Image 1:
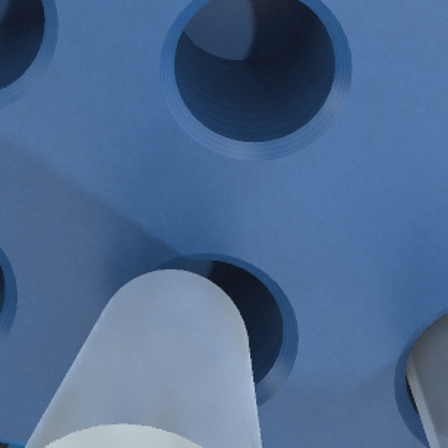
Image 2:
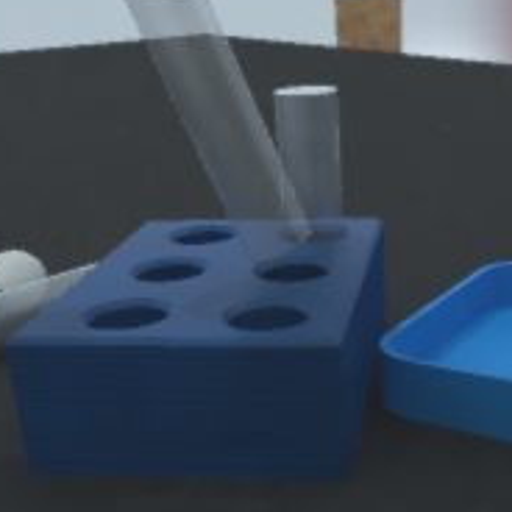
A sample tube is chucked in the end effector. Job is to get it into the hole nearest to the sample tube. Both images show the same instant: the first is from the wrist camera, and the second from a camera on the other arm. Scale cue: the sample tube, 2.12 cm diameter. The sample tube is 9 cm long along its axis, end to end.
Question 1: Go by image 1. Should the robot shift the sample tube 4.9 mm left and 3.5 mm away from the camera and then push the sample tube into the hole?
No. That move goes the wrong way. Swing the sample tube's back end 20° away from the camera, pivoting on its tip. Shift the sample tube 4.9 mm right and 3.5 mm away from the camera. Then push it straight in.

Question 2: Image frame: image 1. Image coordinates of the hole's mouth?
(206, 338)

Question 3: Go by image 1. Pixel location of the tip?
(171, 347)

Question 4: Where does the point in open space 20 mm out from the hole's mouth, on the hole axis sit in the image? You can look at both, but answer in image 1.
(210, 418)

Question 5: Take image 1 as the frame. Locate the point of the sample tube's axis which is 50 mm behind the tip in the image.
(153, 439)

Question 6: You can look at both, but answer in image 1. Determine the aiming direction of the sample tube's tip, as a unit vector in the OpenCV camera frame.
[0.07, 0.14, 0.99]

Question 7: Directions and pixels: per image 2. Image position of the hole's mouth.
(293, 268)

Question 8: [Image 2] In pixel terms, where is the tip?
(281, 247)

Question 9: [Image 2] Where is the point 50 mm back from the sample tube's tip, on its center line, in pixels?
(210, 94)

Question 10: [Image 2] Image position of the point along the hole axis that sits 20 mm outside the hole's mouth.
(289, 206)

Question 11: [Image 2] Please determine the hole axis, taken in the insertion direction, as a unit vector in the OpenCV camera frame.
[0.04, 0.92, 0.40]

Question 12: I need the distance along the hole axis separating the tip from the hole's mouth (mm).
8.5 mm

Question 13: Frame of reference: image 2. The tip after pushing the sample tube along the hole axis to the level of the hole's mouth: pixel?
(282, 274)

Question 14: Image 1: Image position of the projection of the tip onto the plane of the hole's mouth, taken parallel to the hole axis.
(171, 316)
